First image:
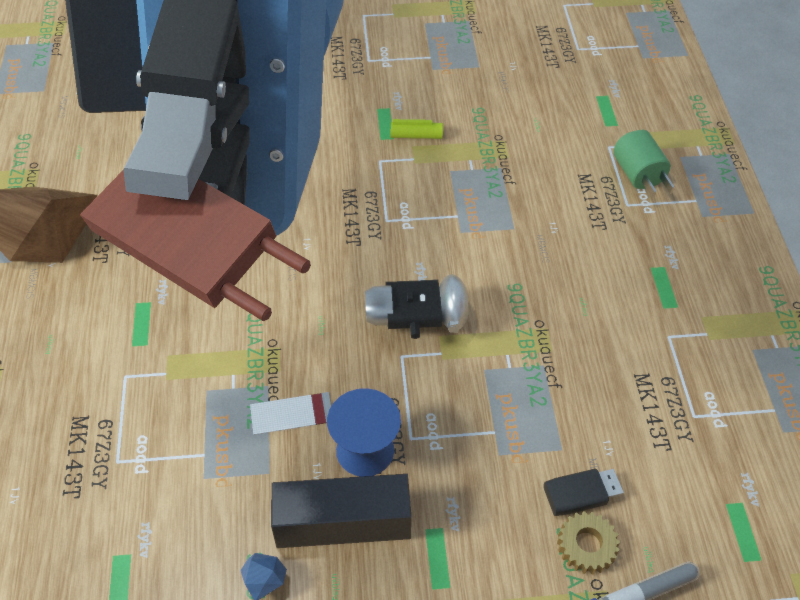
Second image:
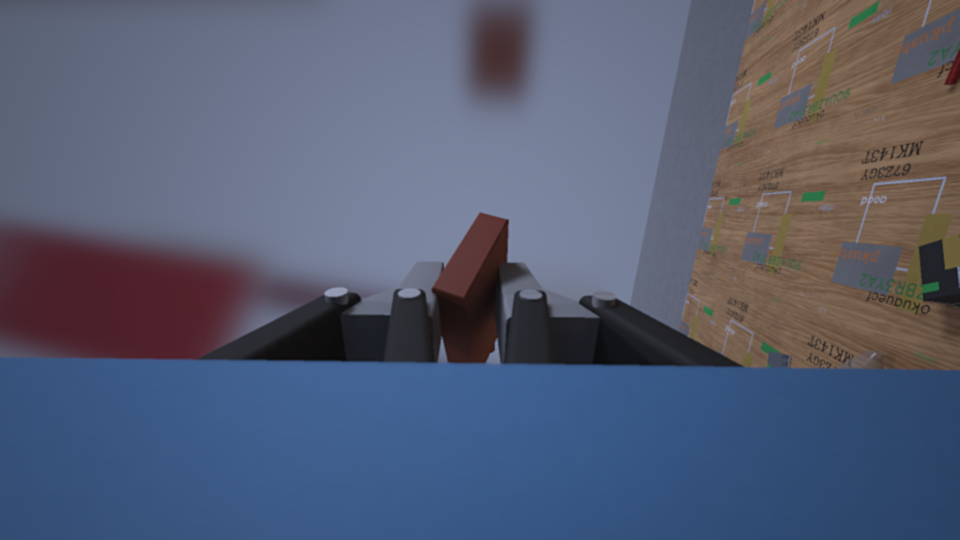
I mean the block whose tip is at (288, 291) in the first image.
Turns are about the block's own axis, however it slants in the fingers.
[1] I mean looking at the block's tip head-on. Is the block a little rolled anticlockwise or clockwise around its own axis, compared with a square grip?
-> Anticlockwise
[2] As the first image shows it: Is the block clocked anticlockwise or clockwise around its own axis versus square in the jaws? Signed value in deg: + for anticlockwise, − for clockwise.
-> 24
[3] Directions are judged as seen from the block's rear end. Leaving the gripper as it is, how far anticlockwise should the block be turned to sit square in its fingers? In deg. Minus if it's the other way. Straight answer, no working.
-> 24
